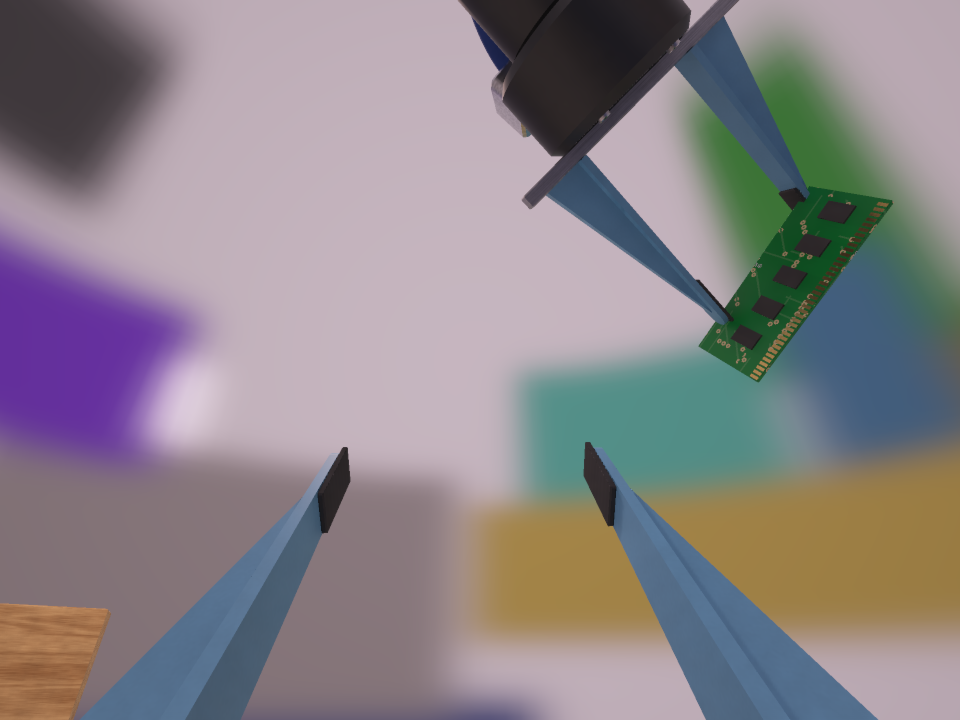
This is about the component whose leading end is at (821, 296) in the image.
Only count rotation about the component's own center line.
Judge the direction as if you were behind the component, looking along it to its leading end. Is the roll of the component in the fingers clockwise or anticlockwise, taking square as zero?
clockwise
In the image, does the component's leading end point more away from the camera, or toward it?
toward
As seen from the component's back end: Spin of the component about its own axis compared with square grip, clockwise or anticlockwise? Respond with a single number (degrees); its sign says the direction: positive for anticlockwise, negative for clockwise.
-19
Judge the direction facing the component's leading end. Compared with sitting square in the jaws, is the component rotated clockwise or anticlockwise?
anticlockwise
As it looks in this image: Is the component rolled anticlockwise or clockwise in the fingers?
anticlockwise
